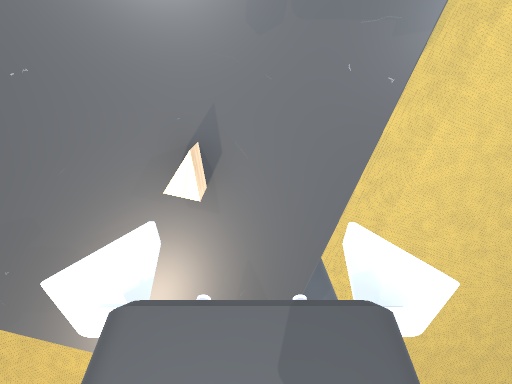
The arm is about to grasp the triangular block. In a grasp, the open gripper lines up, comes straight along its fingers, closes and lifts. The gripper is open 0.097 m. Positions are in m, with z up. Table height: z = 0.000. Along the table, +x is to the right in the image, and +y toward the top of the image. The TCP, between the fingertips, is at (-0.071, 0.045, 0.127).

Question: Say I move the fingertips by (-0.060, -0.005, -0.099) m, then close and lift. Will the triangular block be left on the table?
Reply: No.

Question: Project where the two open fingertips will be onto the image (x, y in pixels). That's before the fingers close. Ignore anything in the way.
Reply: (122, 183) and (238, 184)

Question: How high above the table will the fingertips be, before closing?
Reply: 0.028 m

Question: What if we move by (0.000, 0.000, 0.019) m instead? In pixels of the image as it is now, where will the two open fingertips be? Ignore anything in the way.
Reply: (145, 251) and (357, 252)

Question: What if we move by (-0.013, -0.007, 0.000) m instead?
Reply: (133, 244) and (318, 244)

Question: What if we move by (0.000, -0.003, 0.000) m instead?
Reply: (158, 238) and (344, 238)

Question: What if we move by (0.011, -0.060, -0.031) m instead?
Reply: (197, 289) and (339, 289)

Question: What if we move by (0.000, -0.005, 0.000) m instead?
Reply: (159, 240) and (344, 241)

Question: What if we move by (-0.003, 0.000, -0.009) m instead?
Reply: (158, 224) and (335, 224)

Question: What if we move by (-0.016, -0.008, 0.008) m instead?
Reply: (122, 253) and (316, 254)

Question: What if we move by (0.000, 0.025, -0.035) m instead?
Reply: (171, 167) and (332, 168)
